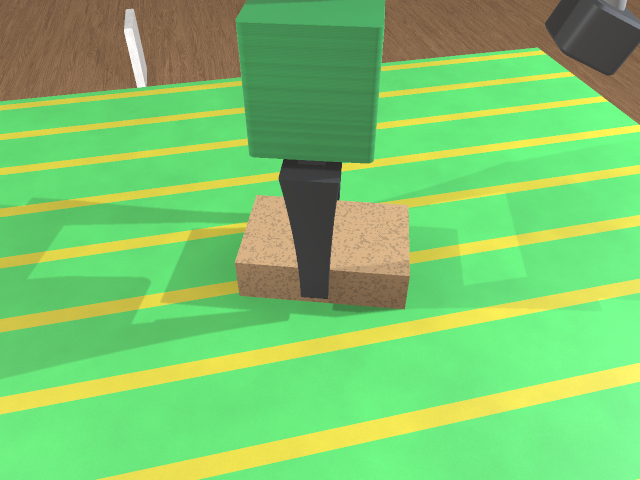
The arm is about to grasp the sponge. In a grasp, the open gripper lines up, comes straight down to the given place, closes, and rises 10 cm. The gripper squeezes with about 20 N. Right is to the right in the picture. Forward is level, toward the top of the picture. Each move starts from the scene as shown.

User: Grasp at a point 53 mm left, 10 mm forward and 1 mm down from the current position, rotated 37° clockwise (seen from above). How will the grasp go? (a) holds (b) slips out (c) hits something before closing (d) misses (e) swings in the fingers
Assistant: b

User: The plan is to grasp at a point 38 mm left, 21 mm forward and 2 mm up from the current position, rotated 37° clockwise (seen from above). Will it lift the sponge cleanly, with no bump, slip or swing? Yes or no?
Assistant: No

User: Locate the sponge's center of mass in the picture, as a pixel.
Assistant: (326, 249)
